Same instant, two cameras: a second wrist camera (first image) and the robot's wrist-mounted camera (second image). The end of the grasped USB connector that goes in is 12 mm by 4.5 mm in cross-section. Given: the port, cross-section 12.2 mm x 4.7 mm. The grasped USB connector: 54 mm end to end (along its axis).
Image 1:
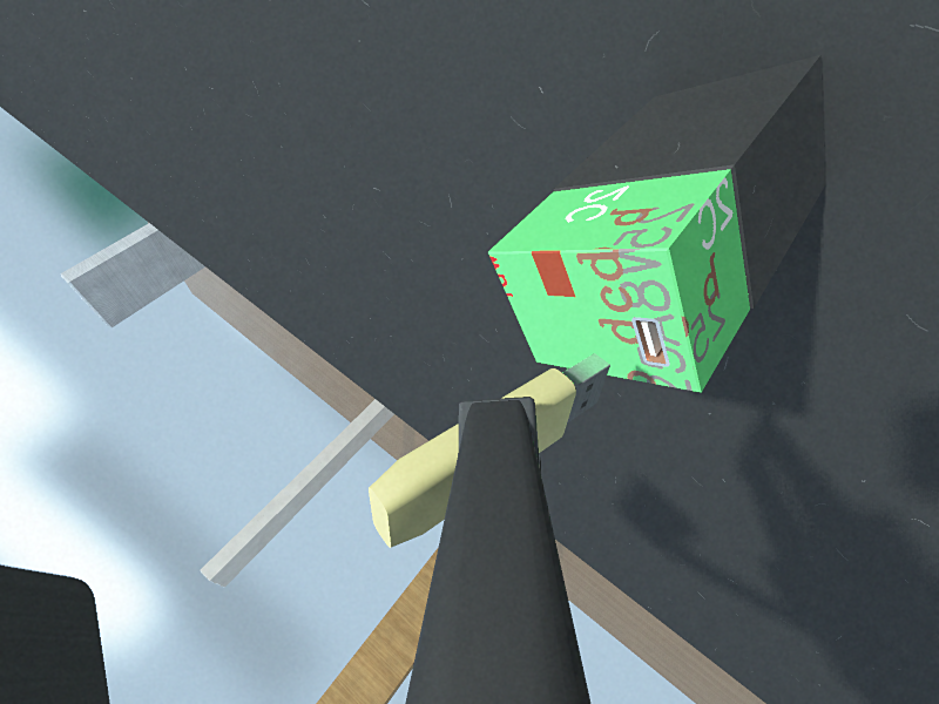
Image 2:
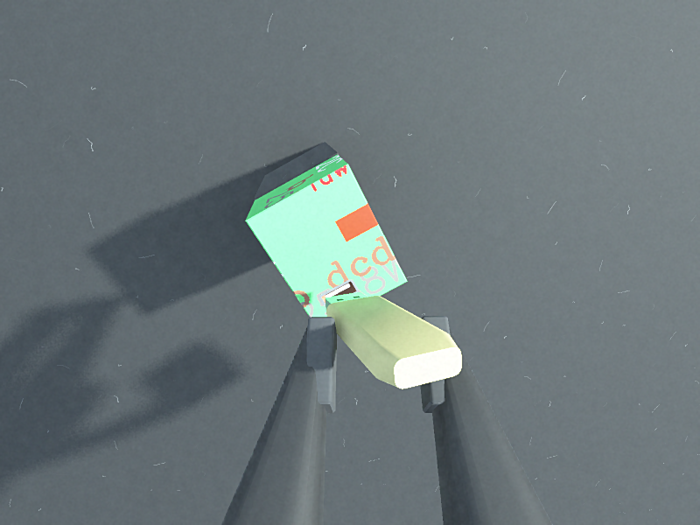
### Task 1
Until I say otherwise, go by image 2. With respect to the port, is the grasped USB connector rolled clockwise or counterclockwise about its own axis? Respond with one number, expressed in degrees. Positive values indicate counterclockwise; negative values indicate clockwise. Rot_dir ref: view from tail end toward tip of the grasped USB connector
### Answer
-25
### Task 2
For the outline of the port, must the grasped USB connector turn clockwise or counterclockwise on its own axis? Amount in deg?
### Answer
25° counterclockwise
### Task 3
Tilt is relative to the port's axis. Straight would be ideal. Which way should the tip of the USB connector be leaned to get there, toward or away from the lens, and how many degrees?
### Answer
Toward the lens, 11°
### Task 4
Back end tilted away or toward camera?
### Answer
toward
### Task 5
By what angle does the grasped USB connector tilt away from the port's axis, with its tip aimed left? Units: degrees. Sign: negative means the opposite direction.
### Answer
+13
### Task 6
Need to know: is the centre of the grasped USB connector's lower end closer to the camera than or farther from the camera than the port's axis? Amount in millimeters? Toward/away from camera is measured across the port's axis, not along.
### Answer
5 mm closer
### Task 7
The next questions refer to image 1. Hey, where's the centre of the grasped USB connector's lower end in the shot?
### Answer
(596, 378)
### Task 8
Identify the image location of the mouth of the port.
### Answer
(650, 342)
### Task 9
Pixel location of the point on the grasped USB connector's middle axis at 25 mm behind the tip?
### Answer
(510, 433)
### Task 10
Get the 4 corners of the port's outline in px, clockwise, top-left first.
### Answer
(635, 320), (655, 321), (666, 364), (647, 361)
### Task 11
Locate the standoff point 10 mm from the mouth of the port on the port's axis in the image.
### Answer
(630, 371)
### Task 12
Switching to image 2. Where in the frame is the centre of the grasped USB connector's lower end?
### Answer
(343, 301)
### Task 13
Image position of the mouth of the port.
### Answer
(339, 294)
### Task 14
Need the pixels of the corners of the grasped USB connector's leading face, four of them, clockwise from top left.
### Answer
(324, 297), (360, 291), (361, 305), (325, 311)
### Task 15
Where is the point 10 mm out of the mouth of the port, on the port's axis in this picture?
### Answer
(342, 307)
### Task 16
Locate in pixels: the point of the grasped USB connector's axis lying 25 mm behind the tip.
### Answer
(371, 323)
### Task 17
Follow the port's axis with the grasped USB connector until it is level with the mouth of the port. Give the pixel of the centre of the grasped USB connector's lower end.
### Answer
(338, 281)
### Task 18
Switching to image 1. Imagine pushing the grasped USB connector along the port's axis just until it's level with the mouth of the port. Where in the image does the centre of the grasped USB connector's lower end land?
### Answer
(629, 333)
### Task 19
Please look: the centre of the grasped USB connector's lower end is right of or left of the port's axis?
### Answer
left
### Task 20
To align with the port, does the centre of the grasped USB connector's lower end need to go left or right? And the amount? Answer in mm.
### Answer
5 mm right
